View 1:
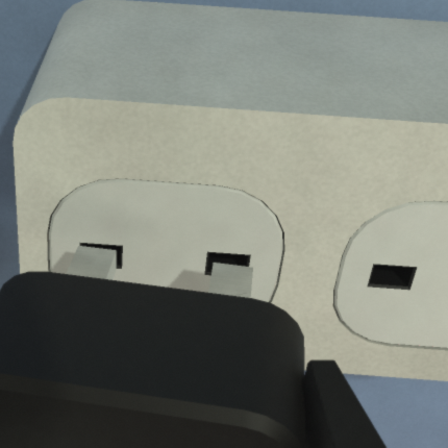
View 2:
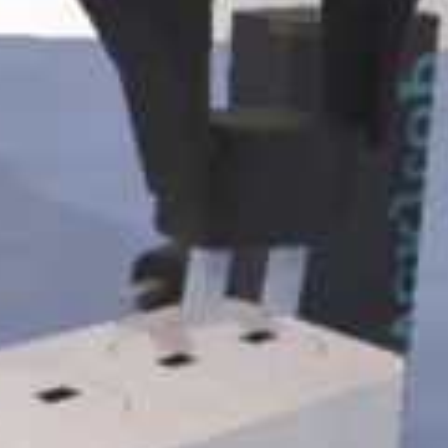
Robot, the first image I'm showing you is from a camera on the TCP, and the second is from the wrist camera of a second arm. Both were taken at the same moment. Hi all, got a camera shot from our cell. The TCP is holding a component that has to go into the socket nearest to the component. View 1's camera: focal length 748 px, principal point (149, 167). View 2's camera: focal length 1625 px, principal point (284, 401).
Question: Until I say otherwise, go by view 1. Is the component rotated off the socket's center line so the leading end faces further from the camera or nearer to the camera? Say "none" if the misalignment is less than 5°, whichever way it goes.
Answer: none

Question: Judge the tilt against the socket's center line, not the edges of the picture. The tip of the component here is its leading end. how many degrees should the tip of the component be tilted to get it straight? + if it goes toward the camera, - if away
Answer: +3°

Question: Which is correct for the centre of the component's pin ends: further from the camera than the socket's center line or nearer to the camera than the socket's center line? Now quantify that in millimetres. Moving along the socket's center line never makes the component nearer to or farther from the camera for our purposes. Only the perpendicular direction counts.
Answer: Nearer, 5.1 mm

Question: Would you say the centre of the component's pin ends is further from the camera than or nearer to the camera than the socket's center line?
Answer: Nearer

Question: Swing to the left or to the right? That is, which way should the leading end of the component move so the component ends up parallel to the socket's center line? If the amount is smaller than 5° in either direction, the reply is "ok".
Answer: Left

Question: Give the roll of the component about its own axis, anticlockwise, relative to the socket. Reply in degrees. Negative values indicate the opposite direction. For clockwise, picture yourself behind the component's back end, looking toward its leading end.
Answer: 2

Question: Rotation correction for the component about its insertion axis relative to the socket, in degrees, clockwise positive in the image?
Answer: +2
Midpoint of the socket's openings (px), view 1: (164, 260)
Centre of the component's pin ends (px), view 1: (164, 264)
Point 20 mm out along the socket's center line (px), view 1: (159, 344)
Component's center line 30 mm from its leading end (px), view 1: (128, 404)
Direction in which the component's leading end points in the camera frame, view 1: [0.17, -0.48, 0.86]
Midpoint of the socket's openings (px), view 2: (218, 348)
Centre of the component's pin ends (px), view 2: (239, 319)
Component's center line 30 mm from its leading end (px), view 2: (266, 162)
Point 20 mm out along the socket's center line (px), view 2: (223, 247)
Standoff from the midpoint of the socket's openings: 7.3 mm
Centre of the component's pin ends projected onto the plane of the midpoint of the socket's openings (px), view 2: (237, 355)
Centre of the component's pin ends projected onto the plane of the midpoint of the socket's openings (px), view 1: (165, 237)

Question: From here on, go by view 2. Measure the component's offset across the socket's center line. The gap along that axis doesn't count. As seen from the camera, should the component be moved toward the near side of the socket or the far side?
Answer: far

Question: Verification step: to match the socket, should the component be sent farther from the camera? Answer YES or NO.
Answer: YES
